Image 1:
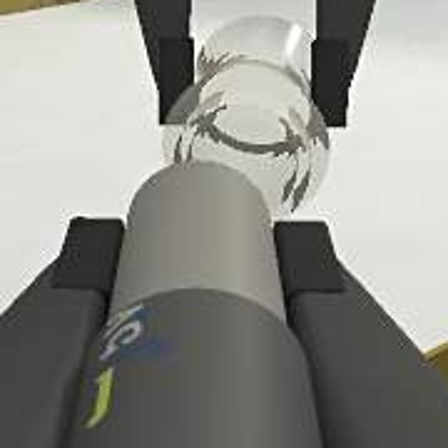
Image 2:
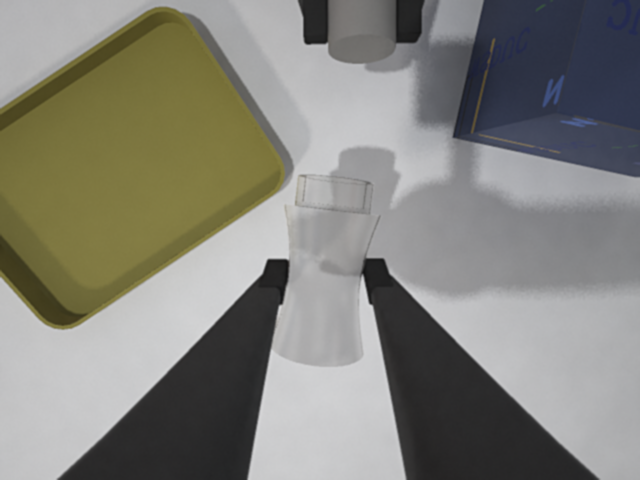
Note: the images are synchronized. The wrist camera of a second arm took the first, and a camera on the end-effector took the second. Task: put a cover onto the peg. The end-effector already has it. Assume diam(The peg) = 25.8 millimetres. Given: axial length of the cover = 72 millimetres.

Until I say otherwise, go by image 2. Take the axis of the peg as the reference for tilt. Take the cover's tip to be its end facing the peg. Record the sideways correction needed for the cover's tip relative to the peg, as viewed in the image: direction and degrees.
Left, 7°
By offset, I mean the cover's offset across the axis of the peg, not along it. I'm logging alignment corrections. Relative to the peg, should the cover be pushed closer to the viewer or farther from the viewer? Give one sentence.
It should be pushed closer to the viewer.
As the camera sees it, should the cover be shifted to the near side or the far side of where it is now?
the near side
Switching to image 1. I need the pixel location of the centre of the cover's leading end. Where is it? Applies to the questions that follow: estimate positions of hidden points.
(240, 169)
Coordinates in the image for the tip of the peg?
(198, 226)
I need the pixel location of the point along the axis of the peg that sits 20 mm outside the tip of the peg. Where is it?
(199, 181)
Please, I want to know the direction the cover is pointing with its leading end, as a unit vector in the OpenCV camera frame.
[-0.13, 0.34, -0.93]
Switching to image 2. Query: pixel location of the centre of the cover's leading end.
(336, 179)
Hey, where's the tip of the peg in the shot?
(361, 50)
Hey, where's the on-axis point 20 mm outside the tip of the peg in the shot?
(361, 103)
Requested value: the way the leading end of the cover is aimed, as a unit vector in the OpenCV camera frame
[0.12, -0.99, -0.08]
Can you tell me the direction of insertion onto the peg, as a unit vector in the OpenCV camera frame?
[-0.01, -1.00, -0.07]
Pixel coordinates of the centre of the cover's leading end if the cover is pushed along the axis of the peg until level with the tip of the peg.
(335, 60)
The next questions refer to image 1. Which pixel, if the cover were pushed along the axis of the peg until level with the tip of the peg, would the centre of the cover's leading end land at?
(250, 272)
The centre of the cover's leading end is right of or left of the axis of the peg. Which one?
right
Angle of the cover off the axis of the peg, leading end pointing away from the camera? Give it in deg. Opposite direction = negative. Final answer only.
-1
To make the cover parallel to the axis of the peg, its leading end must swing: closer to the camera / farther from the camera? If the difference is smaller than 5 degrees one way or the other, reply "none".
none
